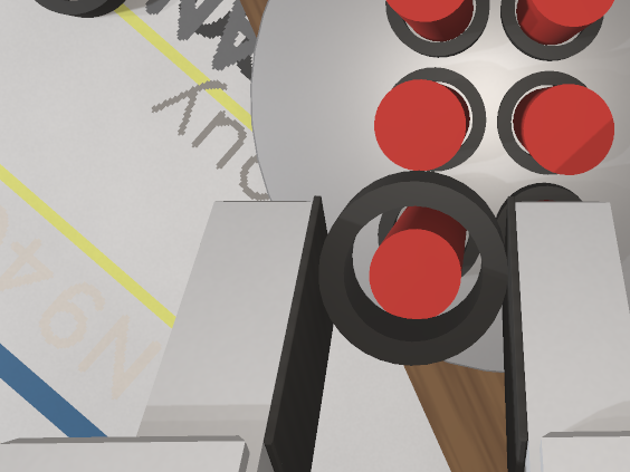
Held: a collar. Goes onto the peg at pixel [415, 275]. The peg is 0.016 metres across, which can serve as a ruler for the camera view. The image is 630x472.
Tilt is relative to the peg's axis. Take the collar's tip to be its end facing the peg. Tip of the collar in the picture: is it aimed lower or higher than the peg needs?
higher
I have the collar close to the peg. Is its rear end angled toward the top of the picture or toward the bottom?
Bottom
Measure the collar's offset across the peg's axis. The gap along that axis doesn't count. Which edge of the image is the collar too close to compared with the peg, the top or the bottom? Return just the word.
top
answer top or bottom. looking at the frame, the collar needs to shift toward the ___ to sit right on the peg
bottom
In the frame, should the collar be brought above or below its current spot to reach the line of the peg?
Below
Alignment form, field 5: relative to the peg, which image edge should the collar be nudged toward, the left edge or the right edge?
Left edge
